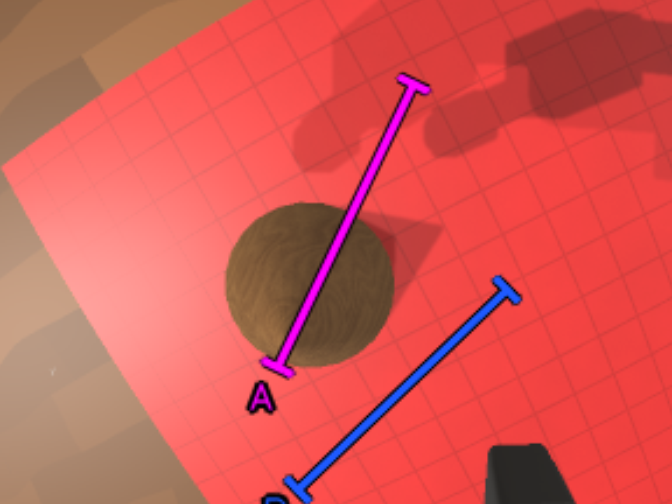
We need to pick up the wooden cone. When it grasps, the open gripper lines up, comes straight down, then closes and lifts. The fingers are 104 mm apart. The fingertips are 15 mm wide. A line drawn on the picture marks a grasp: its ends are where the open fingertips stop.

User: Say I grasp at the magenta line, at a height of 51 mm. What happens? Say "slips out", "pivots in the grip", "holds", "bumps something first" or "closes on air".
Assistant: holds
